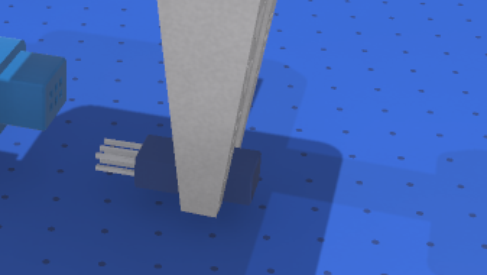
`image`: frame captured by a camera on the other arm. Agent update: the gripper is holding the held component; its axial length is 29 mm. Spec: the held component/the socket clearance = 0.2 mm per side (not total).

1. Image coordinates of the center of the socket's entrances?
(56,94)
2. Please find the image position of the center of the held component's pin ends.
(100,154)
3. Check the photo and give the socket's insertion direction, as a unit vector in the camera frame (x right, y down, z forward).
[-0.95, -0.17, 0.25]
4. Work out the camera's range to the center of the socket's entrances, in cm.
19.6 cm
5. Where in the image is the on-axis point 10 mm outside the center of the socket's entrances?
(109,102)
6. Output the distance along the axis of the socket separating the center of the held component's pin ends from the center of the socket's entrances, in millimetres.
8 mm
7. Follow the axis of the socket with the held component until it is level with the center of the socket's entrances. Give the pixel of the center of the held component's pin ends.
(57,146)
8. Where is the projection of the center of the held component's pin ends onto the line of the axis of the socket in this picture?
(100,101)
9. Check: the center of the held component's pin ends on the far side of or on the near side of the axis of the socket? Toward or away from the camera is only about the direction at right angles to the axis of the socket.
far side
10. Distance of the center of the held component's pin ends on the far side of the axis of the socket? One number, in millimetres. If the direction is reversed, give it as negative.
+6
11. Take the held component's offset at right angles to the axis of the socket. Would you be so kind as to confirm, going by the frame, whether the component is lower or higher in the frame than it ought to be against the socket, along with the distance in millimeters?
Lower, 9 mm
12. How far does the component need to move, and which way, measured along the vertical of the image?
9 mm toward the top
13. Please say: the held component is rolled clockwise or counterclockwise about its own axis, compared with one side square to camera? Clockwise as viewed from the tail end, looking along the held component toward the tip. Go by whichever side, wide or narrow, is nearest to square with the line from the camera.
counterclockwise
